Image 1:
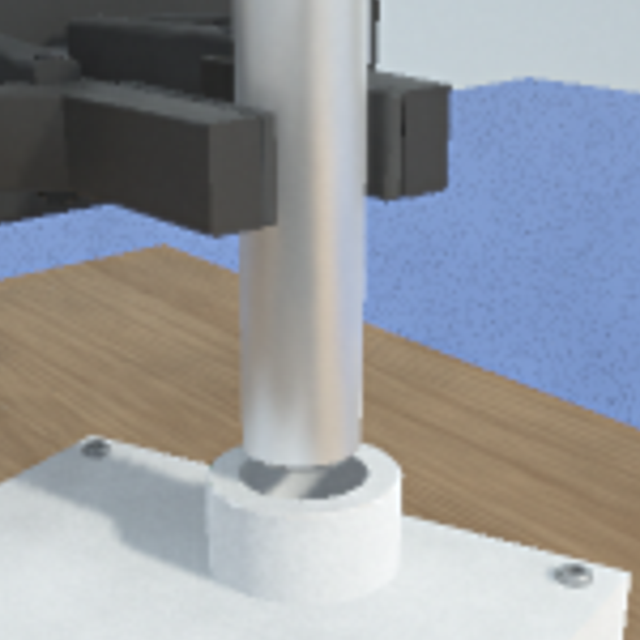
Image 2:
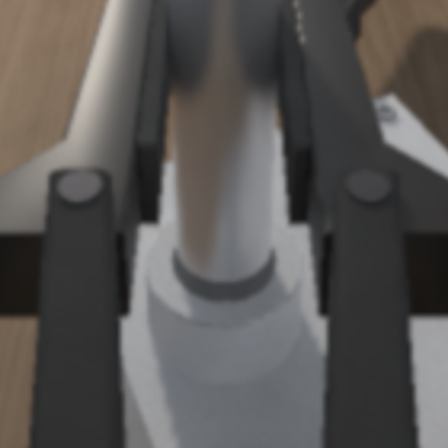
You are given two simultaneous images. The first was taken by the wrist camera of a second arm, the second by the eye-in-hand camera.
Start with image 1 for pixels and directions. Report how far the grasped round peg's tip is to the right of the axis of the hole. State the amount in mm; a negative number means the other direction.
-0.2
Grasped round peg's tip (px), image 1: (301, 452)
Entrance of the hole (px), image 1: (303, 472)
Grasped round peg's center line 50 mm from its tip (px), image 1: (300, 71)
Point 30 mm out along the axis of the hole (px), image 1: (303, 257)
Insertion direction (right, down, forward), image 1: [0.07, 0.90, 0.44]
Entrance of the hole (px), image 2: (224, 258)
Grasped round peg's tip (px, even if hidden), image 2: (224, 248)
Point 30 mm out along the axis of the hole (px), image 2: (224, 117)
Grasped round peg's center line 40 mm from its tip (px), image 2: (224, 52)
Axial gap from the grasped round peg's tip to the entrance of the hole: 2.8 mm
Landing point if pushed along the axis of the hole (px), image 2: (224, 260)
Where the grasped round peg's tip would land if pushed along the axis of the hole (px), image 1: (301, 471)
